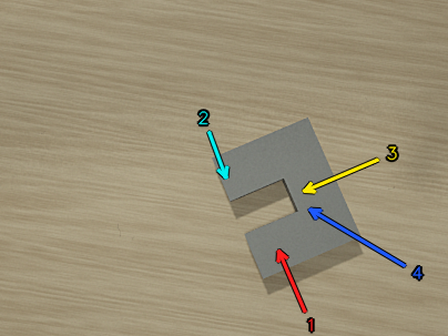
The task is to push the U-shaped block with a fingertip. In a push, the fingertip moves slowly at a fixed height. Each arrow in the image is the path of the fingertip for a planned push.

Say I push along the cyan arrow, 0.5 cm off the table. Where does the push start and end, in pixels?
From [209, 132] to [225, 177]

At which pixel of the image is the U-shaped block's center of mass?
[288, 195]

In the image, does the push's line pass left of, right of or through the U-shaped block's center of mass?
Left of it

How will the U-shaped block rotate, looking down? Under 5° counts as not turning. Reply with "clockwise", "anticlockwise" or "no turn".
anticlockwise
